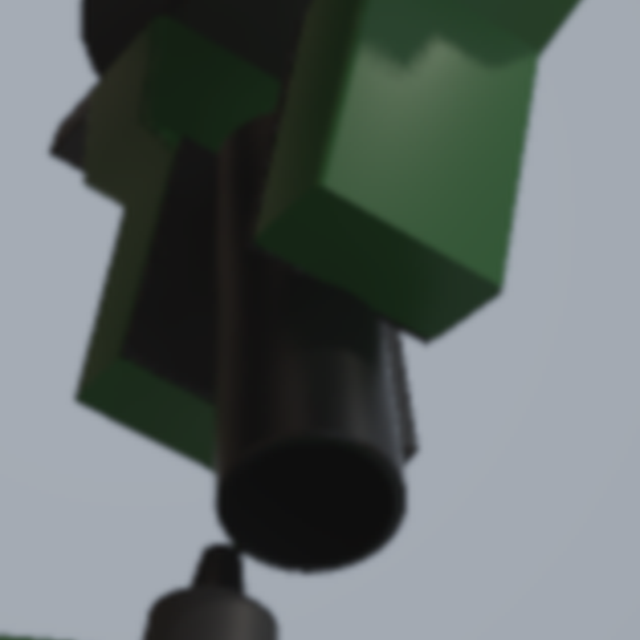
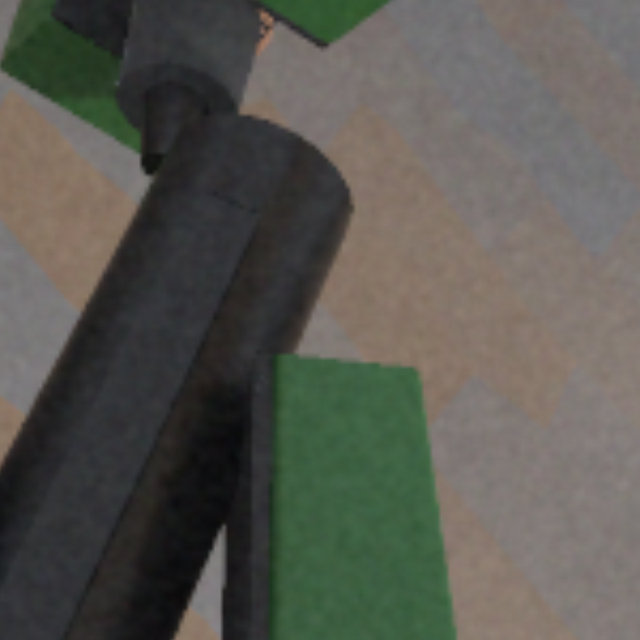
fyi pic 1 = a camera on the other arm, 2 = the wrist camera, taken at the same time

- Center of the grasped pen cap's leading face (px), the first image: (311, 506)
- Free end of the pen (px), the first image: (222, 556)
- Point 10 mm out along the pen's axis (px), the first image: (234, 457)
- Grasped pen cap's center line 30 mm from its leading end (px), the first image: (294, 280)
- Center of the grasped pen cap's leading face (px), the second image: (261, 181)
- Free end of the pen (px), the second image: (160, 167)
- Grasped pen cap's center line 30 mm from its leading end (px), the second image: (102, 513)
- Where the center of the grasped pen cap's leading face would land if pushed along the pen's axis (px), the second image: (264, 165)
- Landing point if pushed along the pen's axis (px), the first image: (310, 522)
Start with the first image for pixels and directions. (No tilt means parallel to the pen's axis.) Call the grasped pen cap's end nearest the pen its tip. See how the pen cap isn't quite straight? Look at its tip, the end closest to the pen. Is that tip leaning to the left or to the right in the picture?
Right
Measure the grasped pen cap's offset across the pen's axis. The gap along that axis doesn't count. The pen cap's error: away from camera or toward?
Toward the camera.
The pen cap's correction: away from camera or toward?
Away from the camera.
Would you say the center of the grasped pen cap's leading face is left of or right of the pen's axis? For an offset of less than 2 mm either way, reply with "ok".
Right
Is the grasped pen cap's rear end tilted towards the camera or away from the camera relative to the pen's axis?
Away
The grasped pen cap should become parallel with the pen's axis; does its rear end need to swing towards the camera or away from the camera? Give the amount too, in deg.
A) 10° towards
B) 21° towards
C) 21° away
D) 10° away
A
